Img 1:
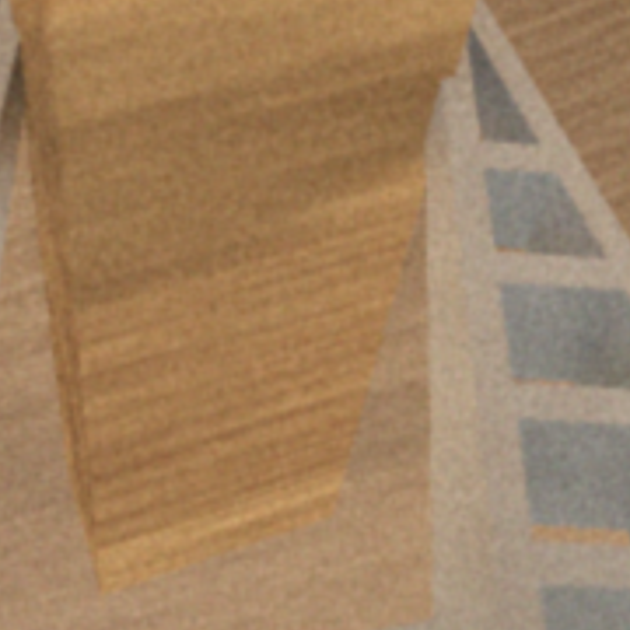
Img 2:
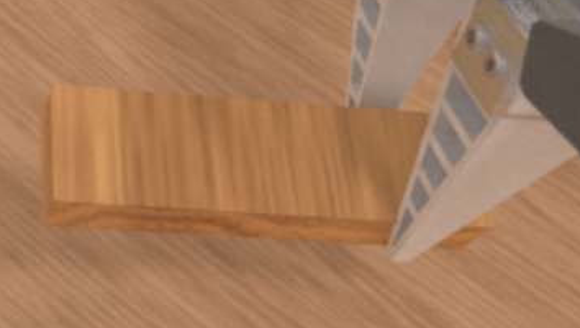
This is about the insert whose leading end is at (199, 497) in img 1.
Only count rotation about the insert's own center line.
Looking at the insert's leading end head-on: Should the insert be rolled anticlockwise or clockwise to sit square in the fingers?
anticlockwise
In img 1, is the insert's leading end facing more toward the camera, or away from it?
away
